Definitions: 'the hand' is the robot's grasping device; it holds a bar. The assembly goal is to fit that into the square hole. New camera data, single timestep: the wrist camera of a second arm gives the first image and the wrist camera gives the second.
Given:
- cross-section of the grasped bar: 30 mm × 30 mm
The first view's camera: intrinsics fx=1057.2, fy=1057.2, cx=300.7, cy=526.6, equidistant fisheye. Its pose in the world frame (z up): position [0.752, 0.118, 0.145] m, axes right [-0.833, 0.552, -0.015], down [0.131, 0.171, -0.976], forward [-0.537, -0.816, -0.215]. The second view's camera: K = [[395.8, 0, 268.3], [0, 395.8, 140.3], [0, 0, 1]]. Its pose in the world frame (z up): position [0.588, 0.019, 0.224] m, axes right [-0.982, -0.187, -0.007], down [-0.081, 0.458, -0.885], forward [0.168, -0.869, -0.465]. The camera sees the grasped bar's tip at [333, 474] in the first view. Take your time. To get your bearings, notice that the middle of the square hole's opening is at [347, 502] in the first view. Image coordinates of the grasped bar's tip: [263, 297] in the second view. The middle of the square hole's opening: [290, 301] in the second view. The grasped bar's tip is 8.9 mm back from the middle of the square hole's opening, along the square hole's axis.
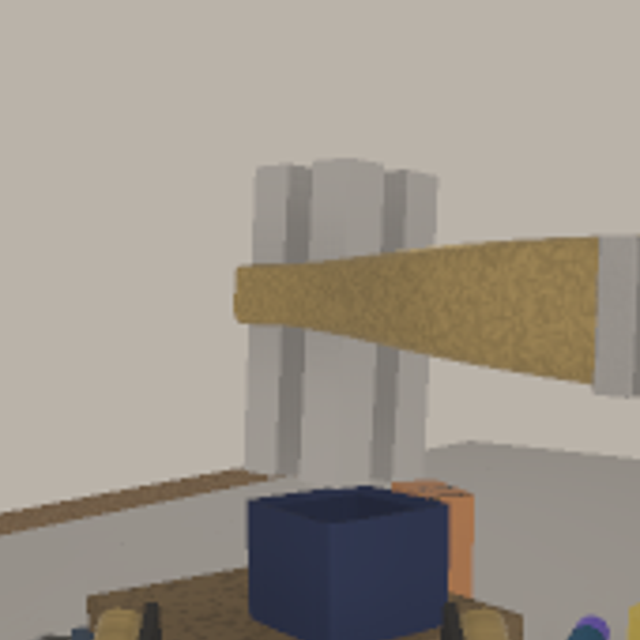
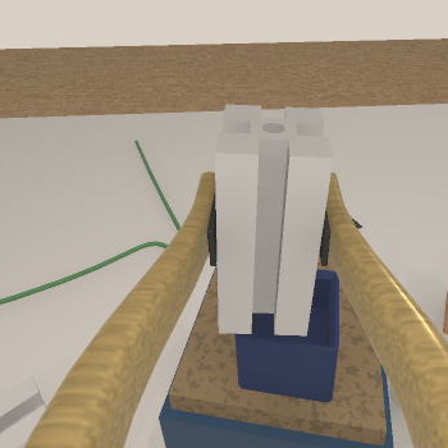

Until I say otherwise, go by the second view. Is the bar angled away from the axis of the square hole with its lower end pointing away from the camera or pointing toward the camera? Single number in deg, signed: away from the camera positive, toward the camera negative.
1
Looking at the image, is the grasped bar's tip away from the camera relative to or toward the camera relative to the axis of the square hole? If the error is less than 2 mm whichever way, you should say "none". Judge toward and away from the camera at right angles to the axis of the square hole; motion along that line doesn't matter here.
toward
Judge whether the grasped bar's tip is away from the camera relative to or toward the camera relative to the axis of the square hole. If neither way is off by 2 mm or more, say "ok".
toward
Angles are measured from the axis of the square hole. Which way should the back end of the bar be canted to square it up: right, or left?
It should be canted left.
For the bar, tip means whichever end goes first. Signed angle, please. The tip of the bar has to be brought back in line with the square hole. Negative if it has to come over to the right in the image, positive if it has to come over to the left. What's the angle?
-3°
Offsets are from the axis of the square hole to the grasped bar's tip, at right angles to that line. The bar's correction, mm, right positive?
10.6 mm
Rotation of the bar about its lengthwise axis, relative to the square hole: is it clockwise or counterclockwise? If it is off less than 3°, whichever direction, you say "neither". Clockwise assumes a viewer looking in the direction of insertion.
counterclockwise
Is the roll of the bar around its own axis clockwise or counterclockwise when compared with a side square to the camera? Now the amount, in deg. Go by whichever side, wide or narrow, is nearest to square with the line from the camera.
counterclockwise, 2°
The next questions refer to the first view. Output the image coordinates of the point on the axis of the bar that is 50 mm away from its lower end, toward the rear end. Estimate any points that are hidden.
[343, 261]
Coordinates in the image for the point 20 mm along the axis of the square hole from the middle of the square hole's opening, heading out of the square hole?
[346, 422]
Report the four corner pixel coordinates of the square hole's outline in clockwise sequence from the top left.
[260, 500], [357, 486], [435, 503], [334, 520]
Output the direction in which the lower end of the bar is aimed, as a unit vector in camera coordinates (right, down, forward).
[-0.04, 0.98, 0.20]
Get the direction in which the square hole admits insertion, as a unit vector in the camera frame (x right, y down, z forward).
[0.02, 0.98, 0.21]
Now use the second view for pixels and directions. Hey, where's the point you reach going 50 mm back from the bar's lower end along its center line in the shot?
[269, 189]
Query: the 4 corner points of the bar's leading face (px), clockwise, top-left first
[226, 265], [300, 268], [306, 335], [218, 333]
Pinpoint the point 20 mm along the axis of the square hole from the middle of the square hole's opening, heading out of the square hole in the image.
[291, 264]
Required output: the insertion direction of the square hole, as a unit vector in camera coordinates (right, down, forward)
[0.01, 0.89, 0.46]
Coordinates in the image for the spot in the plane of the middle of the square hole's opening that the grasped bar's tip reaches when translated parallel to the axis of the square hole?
[263, 314]
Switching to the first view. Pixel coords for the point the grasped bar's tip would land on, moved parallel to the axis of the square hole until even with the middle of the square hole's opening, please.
[333, 511]
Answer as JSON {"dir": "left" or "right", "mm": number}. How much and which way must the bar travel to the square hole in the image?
{"dir": "right", "mm": 3.3}
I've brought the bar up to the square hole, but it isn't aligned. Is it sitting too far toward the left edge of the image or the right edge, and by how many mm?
The left edge, 3.3 mm
